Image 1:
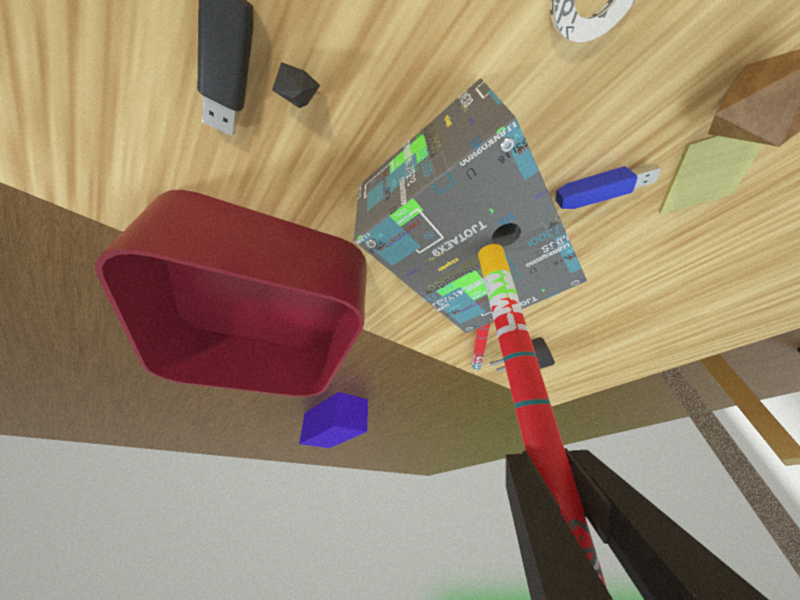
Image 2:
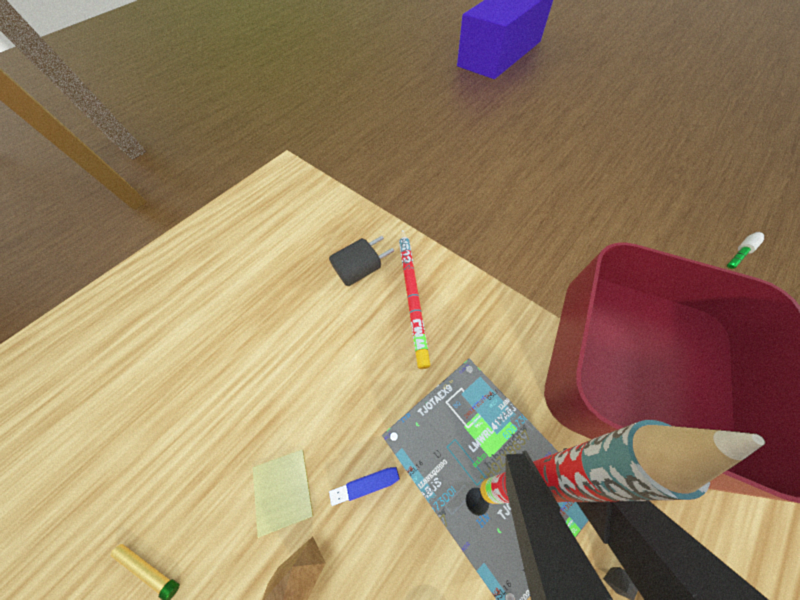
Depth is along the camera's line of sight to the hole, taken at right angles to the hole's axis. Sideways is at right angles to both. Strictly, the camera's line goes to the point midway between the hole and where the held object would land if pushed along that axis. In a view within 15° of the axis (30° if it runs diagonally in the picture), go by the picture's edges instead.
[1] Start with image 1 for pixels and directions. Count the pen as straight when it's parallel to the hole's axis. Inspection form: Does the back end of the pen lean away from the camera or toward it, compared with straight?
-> The back end leans 8° away from the camera.
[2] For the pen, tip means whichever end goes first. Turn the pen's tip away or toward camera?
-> away
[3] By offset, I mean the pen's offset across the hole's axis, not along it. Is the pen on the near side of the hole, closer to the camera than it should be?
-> No
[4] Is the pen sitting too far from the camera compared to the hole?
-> Yes
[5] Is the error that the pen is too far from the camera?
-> Yes
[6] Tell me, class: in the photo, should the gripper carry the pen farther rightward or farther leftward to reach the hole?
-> It should carry it farther rightward.
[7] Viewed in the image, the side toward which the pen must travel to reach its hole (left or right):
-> Right
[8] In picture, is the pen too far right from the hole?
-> No
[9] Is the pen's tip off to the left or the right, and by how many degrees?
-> The right, 5°
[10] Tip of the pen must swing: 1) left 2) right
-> 1
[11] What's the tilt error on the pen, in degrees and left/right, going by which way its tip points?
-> 5° right
